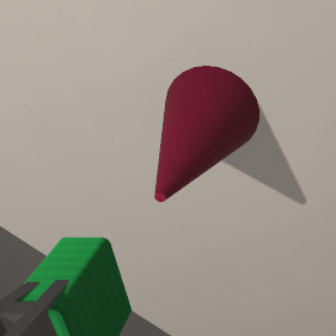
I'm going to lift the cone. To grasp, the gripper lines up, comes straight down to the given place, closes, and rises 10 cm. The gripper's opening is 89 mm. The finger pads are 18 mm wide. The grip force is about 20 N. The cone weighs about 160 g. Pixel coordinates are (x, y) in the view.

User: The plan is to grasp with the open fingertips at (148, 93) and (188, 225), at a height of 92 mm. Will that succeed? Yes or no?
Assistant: Yes
